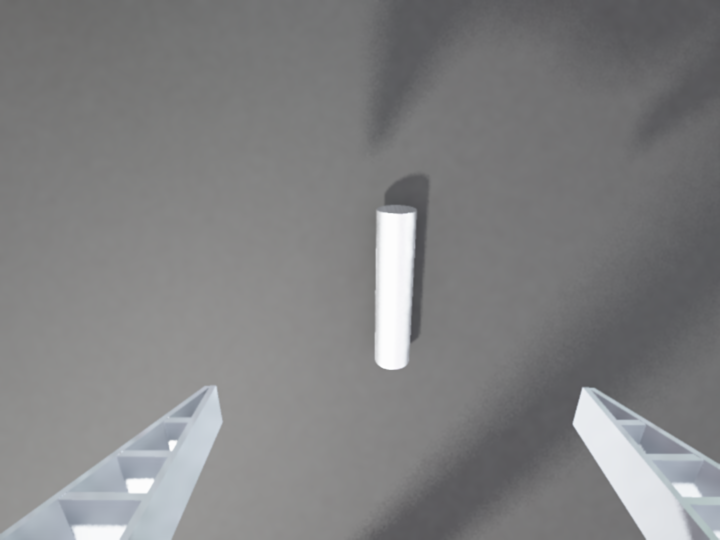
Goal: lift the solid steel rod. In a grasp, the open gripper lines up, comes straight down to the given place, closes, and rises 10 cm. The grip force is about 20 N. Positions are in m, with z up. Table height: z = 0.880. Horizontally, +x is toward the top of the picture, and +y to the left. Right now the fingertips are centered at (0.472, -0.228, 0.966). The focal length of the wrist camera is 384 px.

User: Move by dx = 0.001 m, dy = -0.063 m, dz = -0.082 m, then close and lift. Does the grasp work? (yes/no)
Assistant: no

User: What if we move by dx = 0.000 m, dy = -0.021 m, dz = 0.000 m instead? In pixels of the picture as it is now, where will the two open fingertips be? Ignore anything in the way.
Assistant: (292, 404) and (652, 406)

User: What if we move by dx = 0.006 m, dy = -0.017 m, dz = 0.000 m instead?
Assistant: (274, 387) and (641, 389)

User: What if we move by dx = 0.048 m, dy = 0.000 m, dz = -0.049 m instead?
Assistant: (248, 205) and (535, 205)
